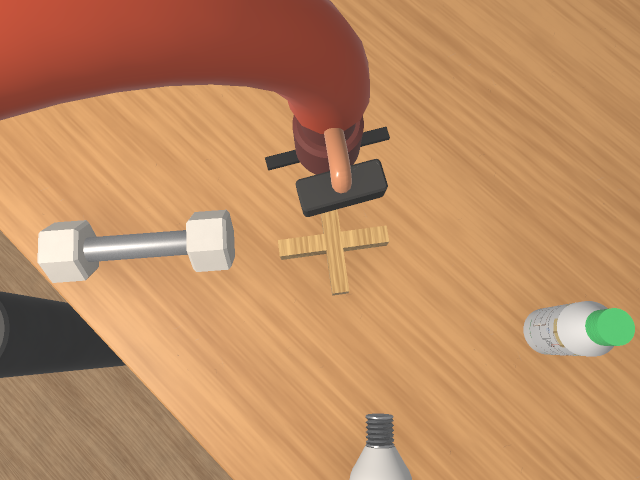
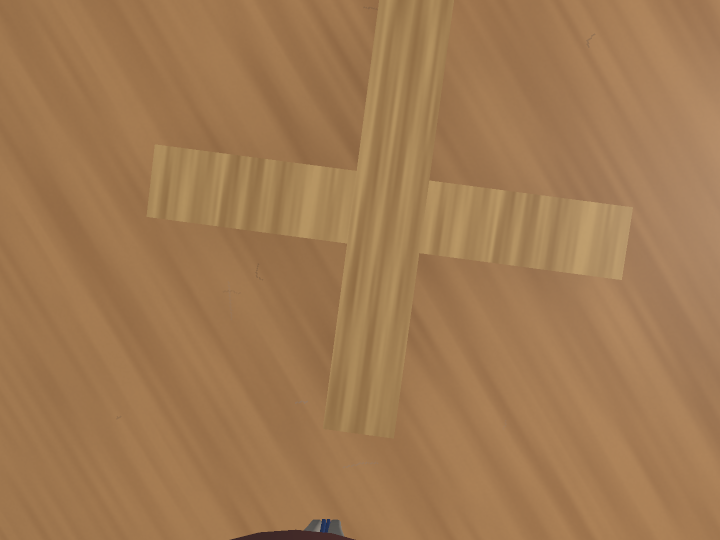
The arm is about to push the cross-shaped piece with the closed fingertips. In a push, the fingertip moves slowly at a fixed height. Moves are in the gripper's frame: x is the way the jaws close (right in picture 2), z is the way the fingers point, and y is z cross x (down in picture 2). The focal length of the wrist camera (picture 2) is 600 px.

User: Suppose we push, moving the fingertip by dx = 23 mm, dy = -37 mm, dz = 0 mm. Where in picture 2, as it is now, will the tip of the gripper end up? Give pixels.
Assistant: (423, 377)

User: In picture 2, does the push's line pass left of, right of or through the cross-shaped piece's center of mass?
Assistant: Right of it

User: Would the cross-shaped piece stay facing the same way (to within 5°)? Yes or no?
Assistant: No

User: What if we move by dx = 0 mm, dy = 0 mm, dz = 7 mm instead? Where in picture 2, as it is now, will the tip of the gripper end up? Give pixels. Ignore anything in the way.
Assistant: (328, 517)

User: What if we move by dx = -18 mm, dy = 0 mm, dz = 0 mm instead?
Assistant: (253, 529)
